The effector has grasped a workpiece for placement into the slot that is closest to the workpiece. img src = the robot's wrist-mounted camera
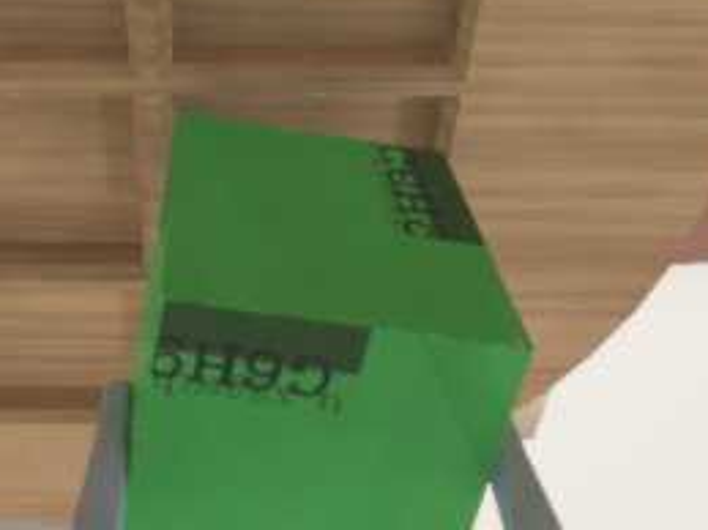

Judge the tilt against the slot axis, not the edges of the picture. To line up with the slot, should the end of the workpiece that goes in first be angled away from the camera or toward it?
toward
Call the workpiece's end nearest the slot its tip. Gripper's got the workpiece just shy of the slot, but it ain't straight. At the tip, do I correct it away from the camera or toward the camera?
Toward
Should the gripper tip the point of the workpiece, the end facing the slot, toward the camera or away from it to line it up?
Toward the camera
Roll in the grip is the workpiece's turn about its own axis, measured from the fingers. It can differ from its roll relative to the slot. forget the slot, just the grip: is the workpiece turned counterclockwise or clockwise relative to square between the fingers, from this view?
clockwise
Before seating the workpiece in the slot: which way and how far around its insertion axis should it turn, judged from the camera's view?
counterclockwise 9.5°
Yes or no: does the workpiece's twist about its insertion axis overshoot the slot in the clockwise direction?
Yes
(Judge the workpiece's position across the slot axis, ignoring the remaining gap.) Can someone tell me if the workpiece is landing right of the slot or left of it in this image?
It's landing left of it.
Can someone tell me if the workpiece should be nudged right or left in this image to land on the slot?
It should be nudged right.
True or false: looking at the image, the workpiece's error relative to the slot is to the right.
False
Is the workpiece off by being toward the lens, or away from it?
Toward the lens, 5.6 mm.
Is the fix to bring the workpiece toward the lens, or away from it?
Away from the lens, 5.6 mm.
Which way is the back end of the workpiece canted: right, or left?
It's canted right.
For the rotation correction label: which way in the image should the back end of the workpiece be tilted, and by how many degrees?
Left, 1.9°
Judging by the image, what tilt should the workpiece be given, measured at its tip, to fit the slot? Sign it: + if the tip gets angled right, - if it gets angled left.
1.9°
